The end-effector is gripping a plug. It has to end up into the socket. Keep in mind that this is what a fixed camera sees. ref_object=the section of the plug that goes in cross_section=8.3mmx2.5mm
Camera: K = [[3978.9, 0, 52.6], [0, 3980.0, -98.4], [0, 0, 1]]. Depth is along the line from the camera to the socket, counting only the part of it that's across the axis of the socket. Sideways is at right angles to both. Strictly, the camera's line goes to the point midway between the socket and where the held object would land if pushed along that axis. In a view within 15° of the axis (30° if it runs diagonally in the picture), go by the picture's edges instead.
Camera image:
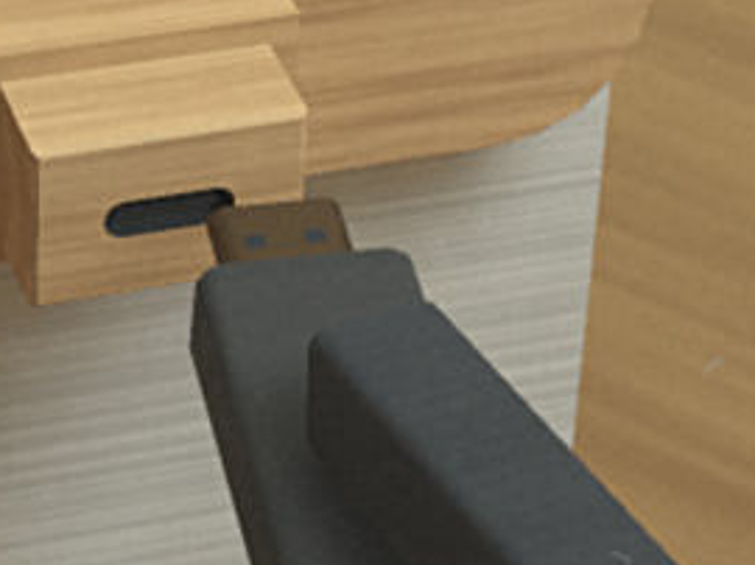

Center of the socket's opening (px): [169, 212]
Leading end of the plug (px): [271, 214]
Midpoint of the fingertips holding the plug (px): [364, 508]
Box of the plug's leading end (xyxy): [205, 195, 338, 233]
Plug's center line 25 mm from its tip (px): [370, 530]
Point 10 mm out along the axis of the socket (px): [218, 306]
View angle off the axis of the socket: 40°
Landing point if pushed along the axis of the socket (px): [230, 140]
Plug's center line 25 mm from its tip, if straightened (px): [415, 472]

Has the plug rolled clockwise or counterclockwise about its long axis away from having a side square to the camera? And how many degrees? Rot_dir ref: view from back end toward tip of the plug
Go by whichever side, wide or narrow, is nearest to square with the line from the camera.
Clockwise, 17°

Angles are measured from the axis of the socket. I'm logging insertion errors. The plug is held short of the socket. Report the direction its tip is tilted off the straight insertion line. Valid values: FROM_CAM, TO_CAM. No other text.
TO_CAM

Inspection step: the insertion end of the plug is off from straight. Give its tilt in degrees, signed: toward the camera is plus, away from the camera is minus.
6°

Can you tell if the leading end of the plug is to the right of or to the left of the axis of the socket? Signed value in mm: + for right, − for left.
5.5

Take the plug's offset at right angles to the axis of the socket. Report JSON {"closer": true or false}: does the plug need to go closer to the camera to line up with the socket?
{"closer": false}

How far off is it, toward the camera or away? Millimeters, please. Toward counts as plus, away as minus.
+2.8 mm
